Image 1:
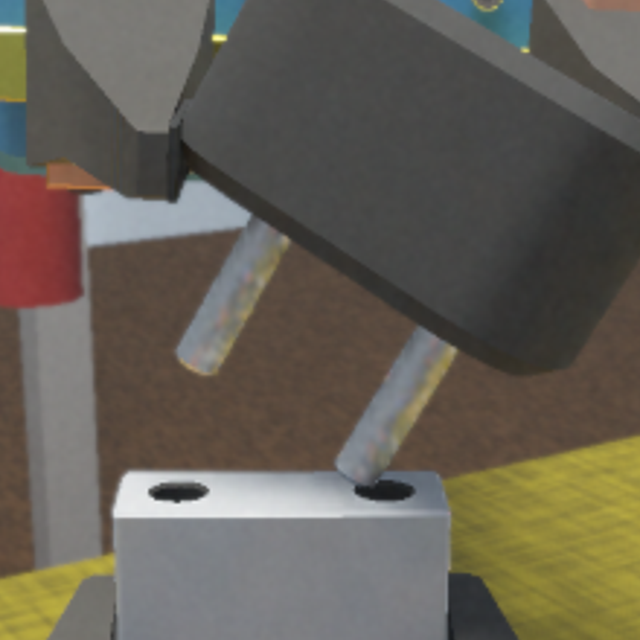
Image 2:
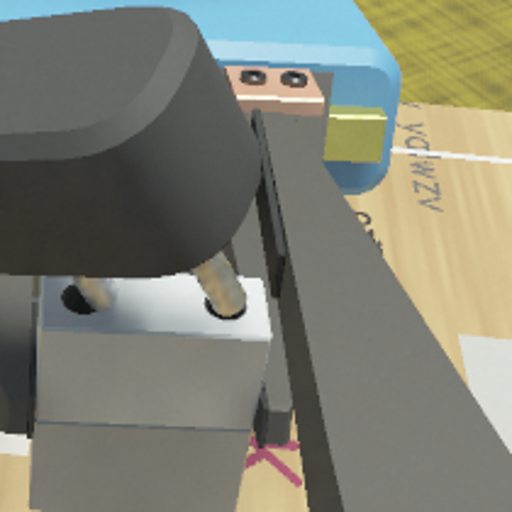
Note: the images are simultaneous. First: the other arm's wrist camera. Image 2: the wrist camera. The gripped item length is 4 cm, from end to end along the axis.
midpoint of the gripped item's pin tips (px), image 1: (271, 421)
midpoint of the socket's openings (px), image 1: (281, 491)
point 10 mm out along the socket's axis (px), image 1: (281, 387)
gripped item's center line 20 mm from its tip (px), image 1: (379, 237)
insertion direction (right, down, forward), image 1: [0.01, 0.94, 0.34]
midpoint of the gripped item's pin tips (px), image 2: (166, 301)
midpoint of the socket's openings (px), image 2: (154, 301)
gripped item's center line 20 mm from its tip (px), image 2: (98, 194)
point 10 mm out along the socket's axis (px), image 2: (161, 246)
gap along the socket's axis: 5.2 mm
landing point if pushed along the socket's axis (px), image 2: (162, 329)
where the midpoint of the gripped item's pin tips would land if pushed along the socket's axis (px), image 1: (272, 473)
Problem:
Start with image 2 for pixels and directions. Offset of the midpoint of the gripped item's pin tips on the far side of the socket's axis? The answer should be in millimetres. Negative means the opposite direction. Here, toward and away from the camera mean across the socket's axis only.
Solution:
-4.7
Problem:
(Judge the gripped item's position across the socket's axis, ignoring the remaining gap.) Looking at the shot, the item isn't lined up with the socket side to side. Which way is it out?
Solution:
Right
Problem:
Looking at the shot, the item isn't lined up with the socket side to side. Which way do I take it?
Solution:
Left
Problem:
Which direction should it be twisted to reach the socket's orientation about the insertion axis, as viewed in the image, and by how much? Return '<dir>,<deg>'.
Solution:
counterclockwise,26
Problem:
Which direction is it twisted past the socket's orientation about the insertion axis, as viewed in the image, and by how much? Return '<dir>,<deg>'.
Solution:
clockwise,26
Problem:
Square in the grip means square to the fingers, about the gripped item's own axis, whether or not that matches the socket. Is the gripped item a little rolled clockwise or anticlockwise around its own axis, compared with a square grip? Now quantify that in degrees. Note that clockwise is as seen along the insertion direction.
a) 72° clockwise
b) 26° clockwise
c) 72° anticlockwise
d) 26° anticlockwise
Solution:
b
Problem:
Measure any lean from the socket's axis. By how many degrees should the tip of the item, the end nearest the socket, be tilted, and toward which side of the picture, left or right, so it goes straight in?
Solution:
29° to the left
